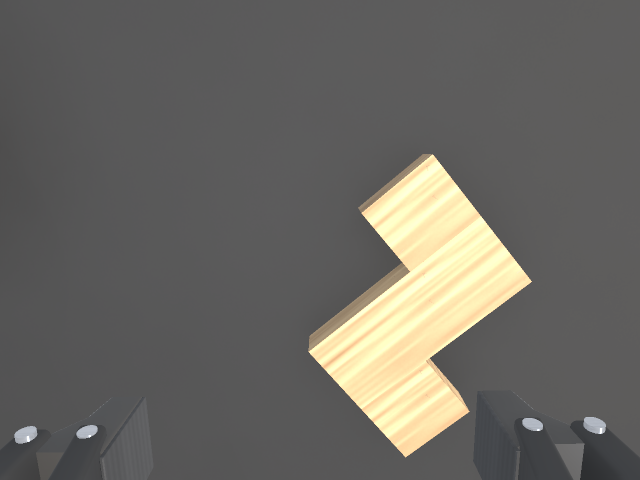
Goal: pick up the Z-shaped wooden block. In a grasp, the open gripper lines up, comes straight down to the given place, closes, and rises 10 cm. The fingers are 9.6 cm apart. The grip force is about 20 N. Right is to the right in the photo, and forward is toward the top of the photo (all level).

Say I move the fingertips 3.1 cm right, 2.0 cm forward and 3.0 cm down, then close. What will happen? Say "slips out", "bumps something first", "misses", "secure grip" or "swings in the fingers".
secure grip
